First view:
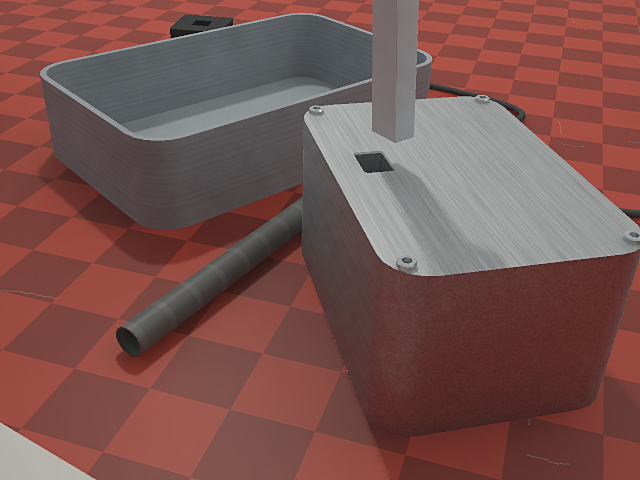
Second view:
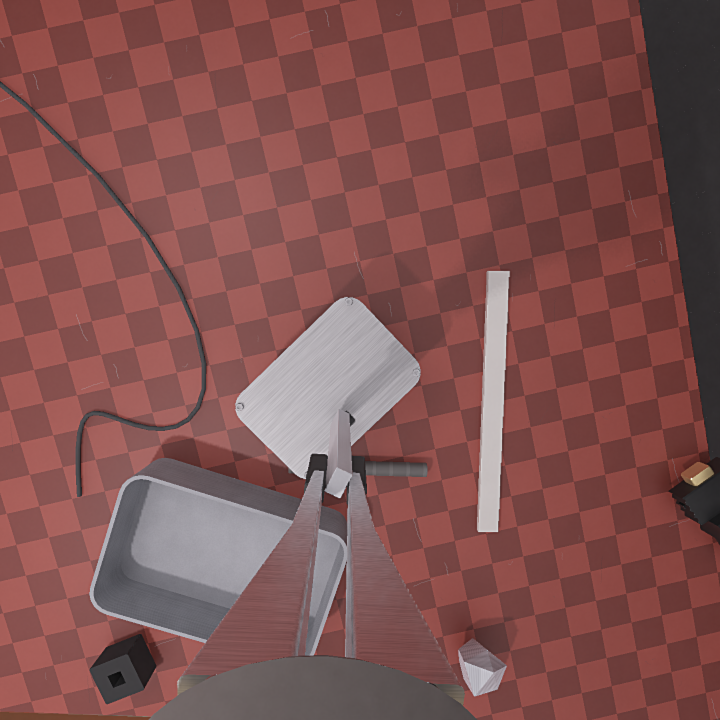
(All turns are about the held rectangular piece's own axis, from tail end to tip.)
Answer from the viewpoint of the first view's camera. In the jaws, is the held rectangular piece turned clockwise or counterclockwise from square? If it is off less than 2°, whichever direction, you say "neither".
Clockwise
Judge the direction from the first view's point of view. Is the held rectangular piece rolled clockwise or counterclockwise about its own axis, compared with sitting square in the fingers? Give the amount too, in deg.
Clockwise, 23°
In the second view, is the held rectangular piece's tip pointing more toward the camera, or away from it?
Away
